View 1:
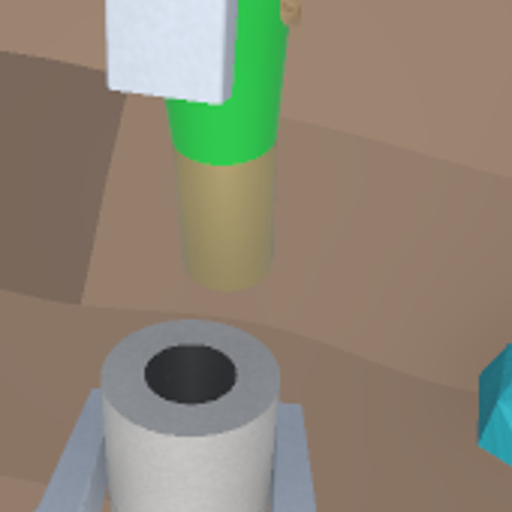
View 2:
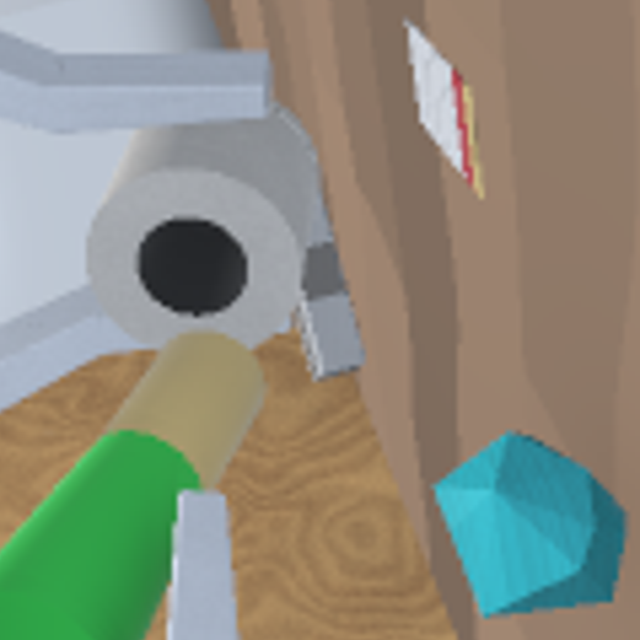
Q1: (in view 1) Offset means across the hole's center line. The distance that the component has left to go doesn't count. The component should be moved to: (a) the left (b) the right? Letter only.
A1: a
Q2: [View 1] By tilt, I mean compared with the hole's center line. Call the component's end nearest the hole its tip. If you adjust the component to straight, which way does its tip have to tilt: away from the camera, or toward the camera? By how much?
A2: Toward the camera, 10.6 degrees
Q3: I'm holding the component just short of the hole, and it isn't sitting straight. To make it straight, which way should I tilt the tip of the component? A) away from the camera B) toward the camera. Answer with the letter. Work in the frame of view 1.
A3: B
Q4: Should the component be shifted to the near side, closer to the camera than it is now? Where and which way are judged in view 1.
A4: Yes
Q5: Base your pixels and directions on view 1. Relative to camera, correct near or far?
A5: Near
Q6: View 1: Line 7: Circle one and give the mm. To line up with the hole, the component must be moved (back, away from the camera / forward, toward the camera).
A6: Forward, toward the camera, 3.9 mm
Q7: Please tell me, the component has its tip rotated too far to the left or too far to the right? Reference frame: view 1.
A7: Too far to the right.
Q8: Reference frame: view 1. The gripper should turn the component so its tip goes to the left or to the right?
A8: So the tip goes to the left.
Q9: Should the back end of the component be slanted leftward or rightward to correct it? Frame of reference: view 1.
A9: It should be slanted rightward.
